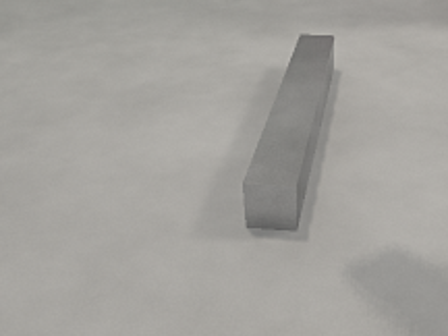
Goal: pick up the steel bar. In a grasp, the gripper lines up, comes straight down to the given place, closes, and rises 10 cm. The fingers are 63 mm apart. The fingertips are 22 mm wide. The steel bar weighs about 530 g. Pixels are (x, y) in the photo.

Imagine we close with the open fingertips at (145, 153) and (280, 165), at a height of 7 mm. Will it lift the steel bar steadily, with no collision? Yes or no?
No
